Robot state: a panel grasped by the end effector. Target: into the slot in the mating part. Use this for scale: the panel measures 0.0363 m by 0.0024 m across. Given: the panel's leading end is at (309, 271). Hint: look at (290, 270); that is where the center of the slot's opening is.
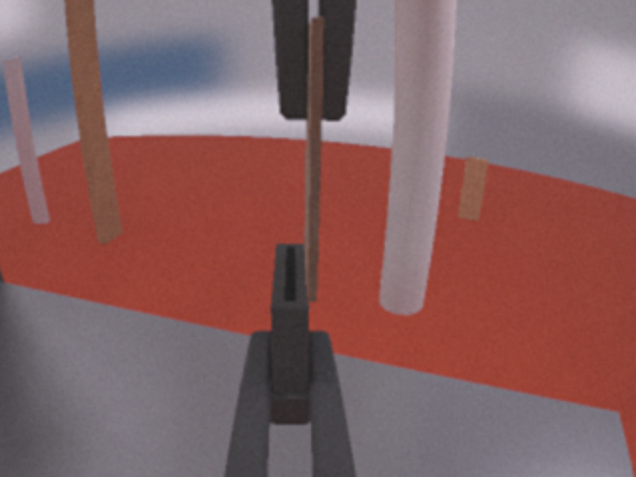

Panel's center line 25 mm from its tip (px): (311, 184)
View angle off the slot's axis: 65 deg
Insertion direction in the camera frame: [0.00, 0.84, 0.55]
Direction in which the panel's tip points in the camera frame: [0.00, 0.84, 0.55]
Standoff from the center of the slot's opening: 2.1 mm
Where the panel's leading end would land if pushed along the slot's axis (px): (309, 277)

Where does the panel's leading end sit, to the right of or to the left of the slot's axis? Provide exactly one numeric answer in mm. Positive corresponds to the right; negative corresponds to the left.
5.5

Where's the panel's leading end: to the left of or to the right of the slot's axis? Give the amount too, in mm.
5.5 mm right

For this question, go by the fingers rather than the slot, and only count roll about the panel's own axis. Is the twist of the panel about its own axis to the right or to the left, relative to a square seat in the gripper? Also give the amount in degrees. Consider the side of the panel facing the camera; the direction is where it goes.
0 deg

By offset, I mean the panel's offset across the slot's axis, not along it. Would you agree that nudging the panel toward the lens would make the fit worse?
Yes

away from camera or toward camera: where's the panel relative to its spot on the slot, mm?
toward camera, 4.5 mm
